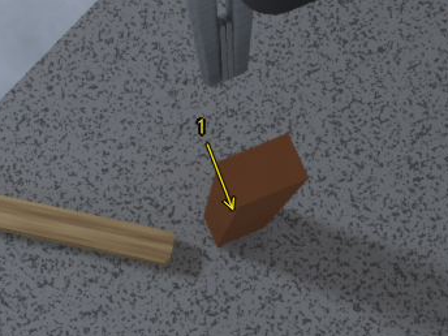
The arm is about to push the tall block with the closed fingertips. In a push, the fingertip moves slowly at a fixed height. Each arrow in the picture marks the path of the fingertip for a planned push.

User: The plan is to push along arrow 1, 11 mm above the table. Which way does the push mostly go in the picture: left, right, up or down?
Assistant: down

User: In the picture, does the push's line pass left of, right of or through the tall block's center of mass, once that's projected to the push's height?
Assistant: Through it

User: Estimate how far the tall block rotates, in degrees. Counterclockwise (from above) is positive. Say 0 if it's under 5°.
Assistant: 0
